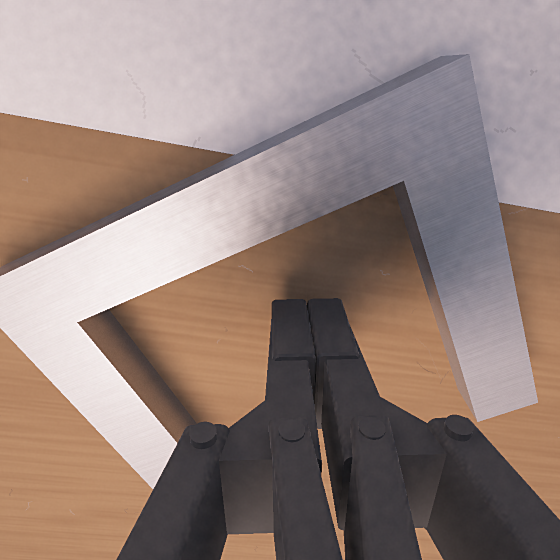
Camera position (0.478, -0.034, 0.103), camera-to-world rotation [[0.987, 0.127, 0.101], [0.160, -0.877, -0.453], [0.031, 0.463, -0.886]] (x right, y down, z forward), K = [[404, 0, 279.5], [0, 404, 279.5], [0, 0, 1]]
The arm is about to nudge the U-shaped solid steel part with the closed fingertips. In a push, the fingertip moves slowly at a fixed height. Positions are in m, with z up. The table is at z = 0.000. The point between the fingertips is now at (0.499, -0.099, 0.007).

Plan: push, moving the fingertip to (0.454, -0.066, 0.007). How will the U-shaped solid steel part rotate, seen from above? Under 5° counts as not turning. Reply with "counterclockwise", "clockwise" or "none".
none

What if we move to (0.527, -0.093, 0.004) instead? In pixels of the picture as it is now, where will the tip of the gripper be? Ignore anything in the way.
(400, 319)

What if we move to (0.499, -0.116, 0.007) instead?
(295, 376)

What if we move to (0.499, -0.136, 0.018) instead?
(286, 451)
